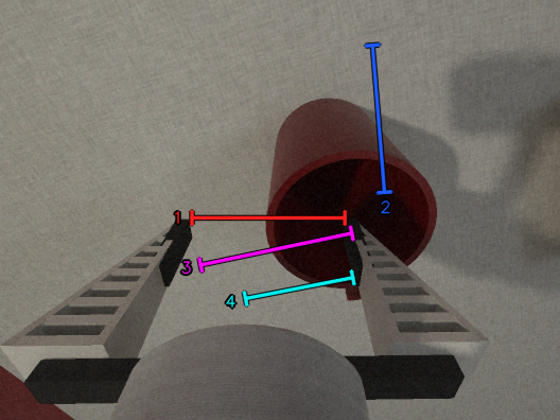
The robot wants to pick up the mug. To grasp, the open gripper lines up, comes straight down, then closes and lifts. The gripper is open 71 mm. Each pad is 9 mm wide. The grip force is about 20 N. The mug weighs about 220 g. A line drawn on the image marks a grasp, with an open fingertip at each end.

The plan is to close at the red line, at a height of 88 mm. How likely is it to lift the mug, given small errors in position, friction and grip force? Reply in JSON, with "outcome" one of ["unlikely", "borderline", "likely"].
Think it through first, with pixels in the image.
Open fingertips: (191, 217) and (344, 217)
Way in: clear.
The fingers overlap it by 6 mm from their tips.
Width at the pads: 3 mm
Once gripped, the pads press on it head-on.
Weight: about 220 g
Center of mass: (335, 182), 39 mm horizontally from the middle of where it's gripped
The pads can hold that.
Answer: {"outcome": "likely"}
